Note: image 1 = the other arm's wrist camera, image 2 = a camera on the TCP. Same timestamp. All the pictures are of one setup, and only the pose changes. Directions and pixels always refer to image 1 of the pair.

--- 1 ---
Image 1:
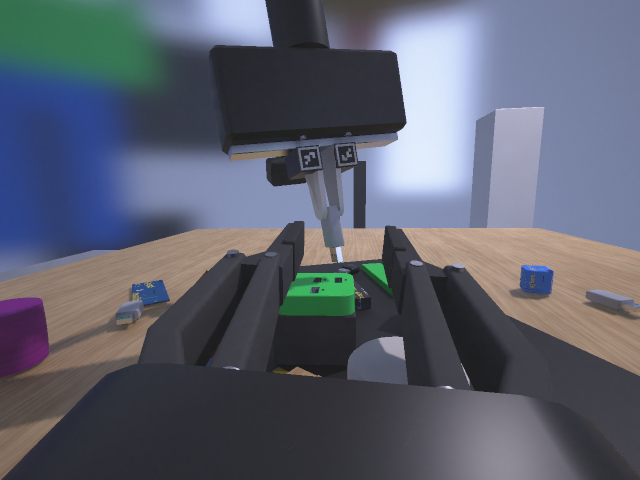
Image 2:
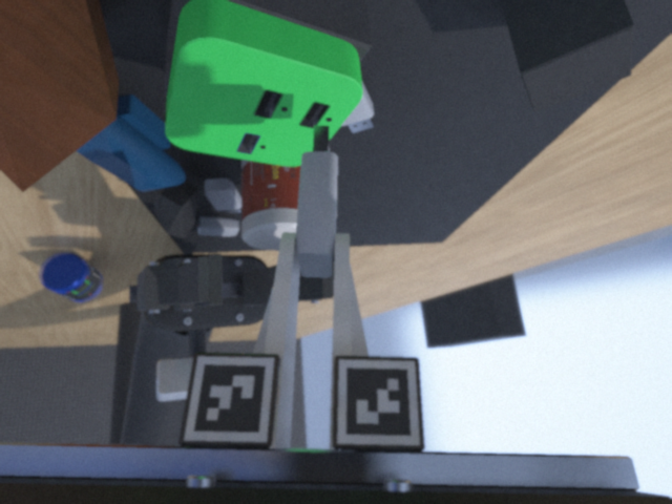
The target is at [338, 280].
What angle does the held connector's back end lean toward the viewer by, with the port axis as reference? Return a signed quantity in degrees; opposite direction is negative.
-5
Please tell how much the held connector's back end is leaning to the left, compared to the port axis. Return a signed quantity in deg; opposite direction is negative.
9
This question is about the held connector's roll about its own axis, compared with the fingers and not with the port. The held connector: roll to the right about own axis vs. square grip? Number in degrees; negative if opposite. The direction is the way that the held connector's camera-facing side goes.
0
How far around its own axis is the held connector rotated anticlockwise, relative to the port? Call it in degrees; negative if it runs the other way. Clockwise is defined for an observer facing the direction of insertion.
26
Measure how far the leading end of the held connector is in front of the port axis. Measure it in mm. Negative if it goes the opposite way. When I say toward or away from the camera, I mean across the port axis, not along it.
-5.9
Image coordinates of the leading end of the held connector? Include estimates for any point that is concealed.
[337, 261]
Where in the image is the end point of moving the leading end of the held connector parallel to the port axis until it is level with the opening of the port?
[337, 277]
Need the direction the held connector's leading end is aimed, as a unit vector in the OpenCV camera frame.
[0.17, 0.98, 0.08]
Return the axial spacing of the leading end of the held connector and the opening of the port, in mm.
12.6 mm

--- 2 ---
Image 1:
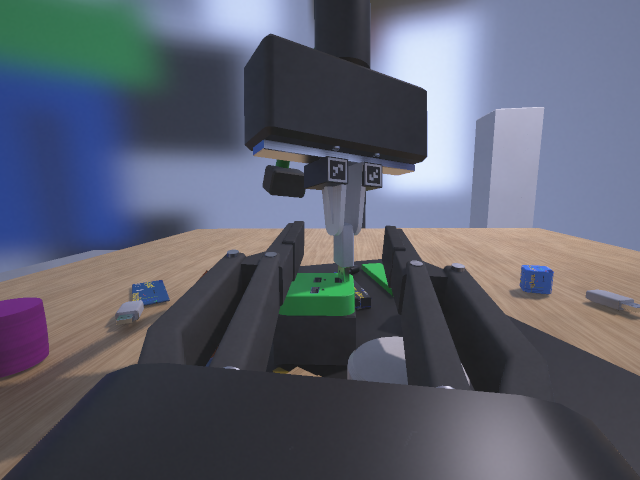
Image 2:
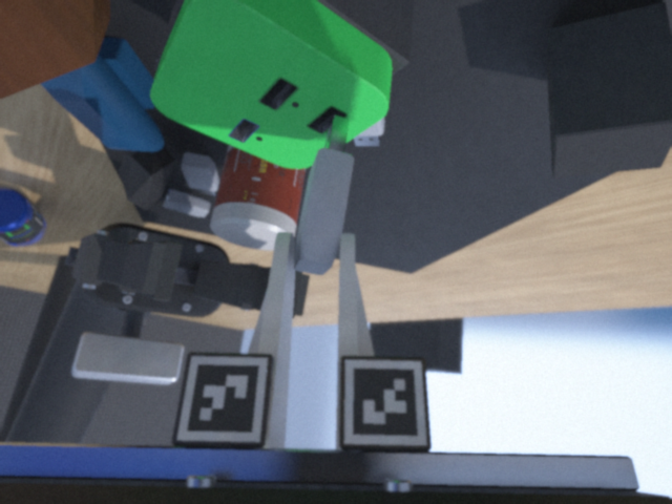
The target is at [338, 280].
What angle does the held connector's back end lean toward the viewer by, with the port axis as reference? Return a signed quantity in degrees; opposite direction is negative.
4
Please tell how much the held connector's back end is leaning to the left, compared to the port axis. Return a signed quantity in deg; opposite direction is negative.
0
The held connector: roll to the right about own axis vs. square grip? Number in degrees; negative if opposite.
-12
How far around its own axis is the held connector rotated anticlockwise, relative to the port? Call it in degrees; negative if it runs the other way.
22
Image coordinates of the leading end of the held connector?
[343, 279]
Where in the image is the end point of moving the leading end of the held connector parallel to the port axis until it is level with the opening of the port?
[343, 279]
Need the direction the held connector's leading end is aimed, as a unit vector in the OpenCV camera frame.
[0.03, 0.97, 0.23]
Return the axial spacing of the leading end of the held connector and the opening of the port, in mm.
0.5 mm

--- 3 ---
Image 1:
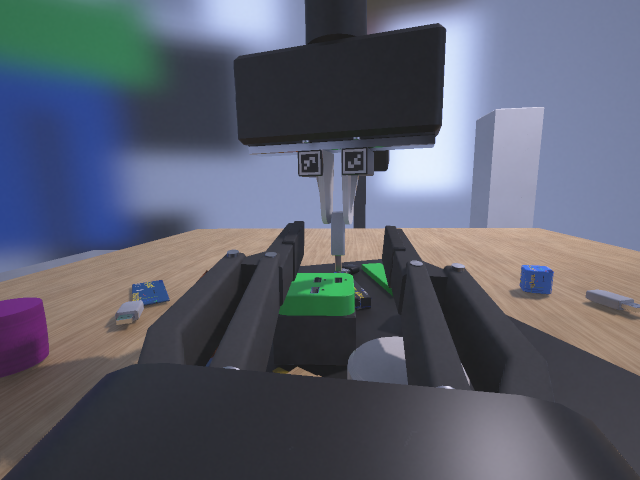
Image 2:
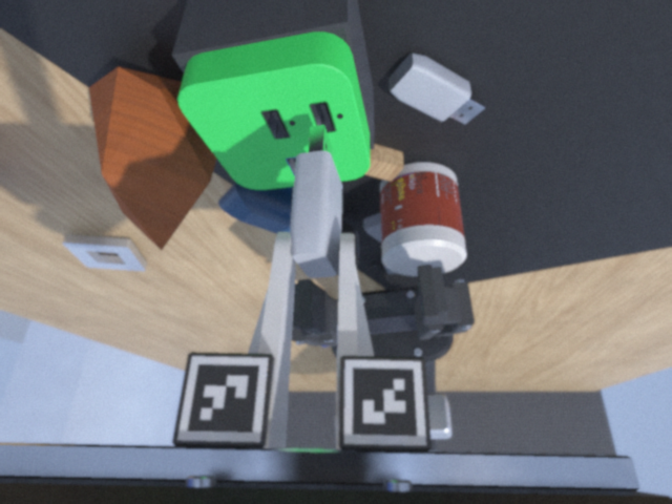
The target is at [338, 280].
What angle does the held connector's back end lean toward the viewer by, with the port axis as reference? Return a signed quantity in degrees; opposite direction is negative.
0
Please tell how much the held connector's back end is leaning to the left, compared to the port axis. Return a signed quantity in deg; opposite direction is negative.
0
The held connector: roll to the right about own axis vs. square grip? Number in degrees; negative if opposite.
13
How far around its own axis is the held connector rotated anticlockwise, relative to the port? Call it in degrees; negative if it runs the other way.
0
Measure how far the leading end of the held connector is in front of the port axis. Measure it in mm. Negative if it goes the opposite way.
-0.4
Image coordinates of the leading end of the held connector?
[338, 268]
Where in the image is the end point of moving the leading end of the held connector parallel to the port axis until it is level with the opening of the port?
[338, 279]
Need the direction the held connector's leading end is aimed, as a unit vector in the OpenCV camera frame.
[0.02, 0.99, 0.17]
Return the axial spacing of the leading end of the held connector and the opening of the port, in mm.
8.6 mm

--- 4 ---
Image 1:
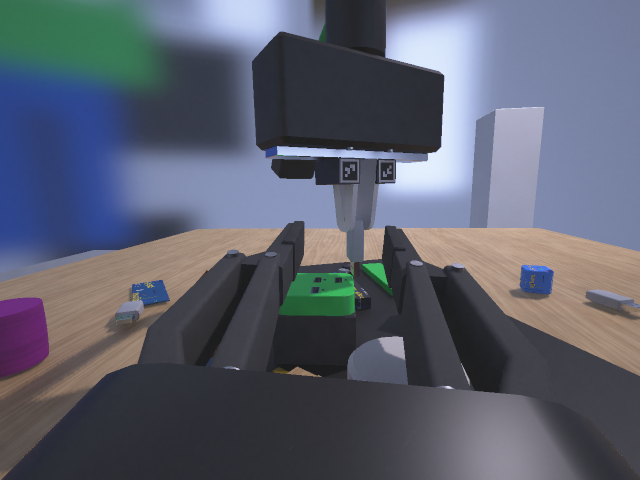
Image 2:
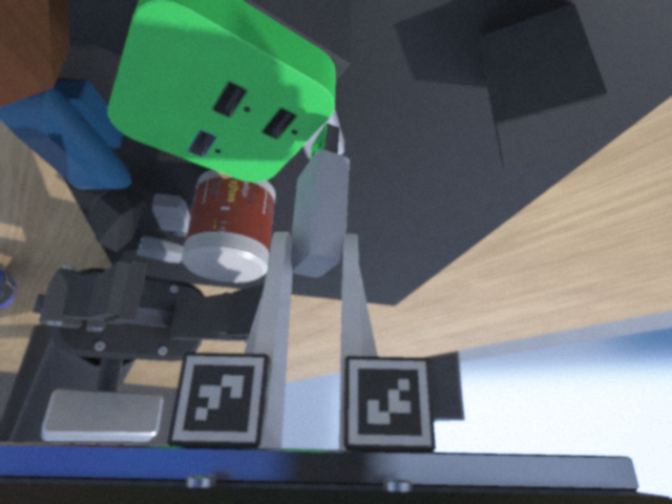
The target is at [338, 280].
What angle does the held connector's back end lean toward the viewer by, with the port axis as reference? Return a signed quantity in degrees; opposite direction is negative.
3
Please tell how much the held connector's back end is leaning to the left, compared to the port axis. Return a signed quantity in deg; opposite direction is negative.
0
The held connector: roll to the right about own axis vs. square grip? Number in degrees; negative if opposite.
-24
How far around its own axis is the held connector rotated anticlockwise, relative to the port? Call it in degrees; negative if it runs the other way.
11
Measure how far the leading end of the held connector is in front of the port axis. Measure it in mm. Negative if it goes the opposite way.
-6.7
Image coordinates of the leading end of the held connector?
[354, 273]
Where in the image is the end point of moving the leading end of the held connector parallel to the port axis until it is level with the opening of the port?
[354, 277]
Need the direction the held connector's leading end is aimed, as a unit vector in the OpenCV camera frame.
[0.02, 0.98, 0.21]
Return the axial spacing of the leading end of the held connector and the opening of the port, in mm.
2.8 mm

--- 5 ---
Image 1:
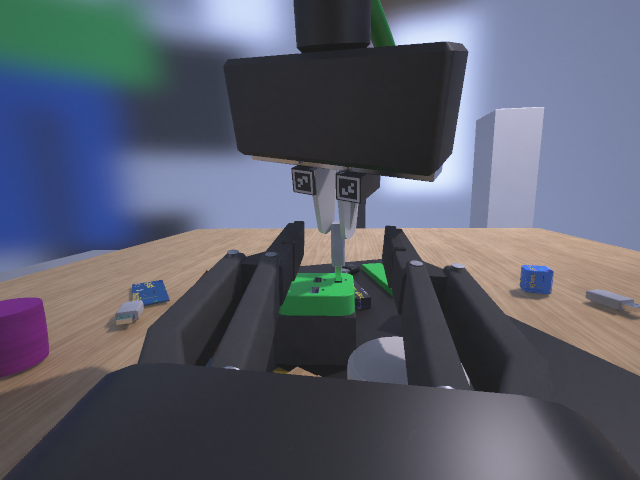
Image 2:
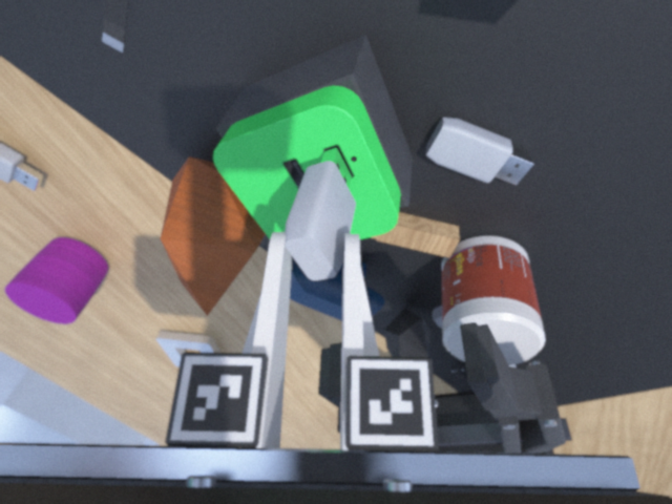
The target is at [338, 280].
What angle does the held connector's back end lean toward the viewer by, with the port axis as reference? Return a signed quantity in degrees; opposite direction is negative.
0
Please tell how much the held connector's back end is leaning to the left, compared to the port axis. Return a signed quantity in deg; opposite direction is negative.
0
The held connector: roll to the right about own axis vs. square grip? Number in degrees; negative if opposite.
26
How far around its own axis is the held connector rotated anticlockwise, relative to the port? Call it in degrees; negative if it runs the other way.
0
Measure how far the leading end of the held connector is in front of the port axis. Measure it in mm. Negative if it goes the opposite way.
-0.1
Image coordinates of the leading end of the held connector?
[338, 278]
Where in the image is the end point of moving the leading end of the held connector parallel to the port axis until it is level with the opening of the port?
[338, 279]
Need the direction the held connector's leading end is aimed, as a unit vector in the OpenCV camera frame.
[0.02, 0.98, 0.17]
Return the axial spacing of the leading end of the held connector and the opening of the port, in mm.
0.9 mm

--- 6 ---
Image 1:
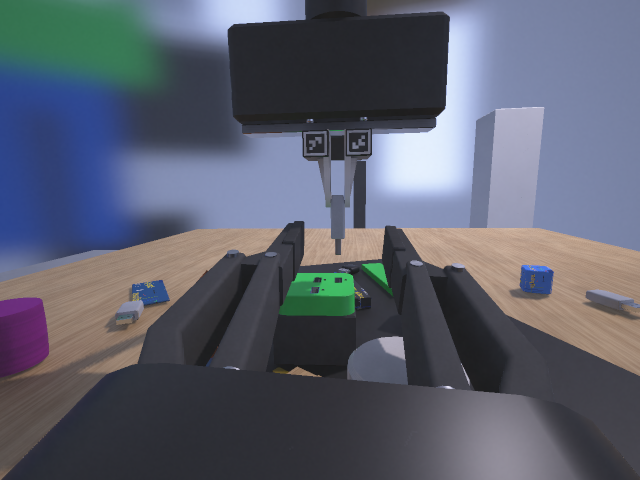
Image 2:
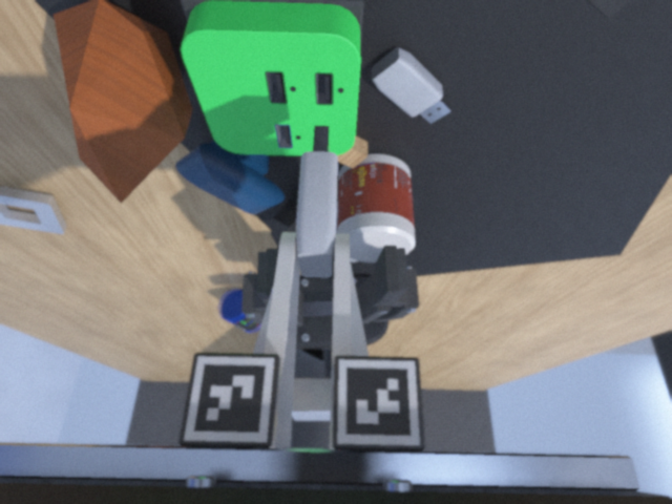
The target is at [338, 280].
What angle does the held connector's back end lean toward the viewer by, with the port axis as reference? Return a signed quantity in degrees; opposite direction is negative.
0
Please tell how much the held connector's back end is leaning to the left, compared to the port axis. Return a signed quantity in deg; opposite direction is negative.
0
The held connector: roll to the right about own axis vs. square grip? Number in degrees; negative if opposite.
0
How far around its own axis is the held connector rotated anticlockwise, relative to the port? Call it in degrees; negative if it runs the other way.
0
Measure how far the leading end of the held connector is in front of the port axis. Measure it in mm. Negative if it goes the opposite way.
0.0
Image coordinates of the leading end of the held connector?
[338, 253]
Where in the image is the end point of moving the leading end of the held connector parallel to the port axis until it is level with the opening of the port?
[338, 280]
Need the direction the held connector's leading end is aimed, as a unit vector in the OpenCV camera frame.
[0.02, 0.99, 0.17]
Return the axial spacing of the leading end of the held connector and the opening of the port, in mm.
20.7 mm
